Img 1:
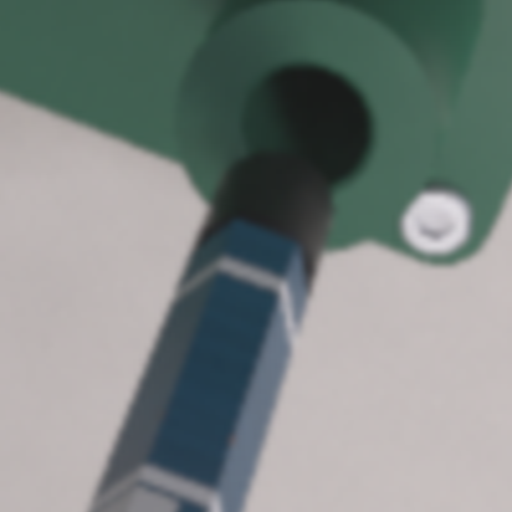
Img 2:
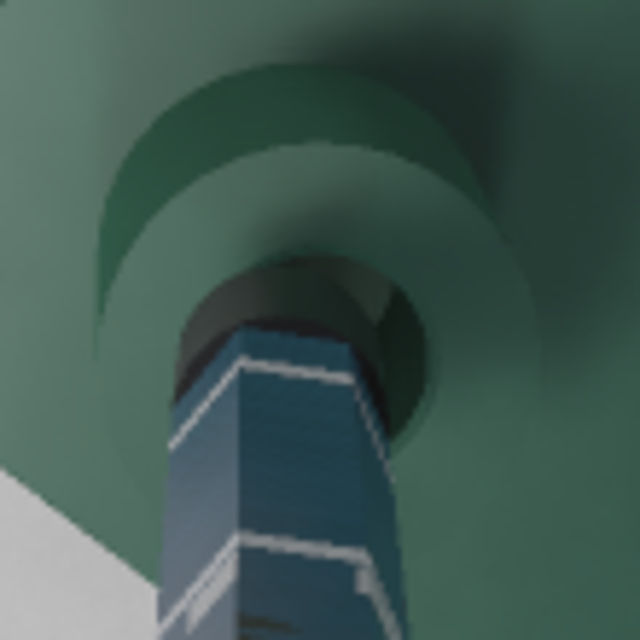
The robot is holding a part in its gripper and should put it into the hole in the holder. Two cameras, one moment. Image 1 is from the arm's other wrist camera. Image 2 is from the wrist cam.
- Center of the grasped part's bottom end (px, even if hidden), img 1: [275, 202]
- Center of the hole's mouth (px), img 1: [304, 130]
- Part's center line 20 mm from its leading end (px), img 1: [234, 317]
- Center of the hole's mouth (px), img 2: [319, 364]
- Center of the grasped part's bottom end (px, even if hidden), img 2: [279, 362]
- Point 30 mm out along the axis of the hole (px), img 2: [351, 495]
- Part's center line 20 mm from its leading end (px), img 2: [281, 460]
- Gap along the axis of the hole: 0.84 cm
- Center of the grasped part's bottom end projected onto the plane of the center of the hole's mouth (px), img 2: [272, 330]
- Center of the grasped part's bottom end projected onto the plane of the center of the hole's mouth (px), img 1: [294, 161]
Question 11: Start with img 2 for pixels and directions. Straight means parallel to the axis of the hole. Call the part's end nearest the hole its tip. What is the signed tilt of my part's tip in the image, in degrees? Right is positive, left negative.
2°
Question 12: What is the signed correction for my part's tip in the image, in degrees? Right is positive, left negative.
-2°
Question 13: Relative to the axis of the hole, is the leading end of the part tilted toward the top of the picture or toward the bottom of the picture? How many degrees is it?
1° up
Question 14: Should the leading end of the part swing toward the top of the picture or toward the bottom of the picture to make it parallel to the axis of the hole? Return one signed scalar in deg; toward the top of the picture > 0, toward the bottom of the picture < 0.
-1
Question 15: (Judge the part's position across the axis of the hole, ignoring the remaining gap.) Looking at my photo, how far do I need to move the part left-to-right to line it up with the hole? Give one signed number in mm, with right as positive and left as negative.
+2.3 mm
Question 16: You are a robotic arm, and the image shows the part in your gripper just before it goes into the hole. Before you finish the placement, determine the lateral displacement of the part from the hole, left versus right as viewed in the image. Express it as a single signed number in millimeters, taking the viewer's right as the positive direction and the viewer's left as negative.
-2.3 mm
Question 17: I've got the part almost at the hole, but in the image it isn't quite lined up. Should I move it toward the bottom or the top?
bottom
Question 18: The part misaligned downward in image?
No
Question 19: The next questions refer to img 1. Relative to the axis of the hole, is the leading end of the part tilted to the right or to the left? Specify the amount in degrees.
2° left
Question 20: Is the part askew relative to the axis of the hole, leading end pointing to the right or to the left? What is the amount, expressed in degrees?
2° left
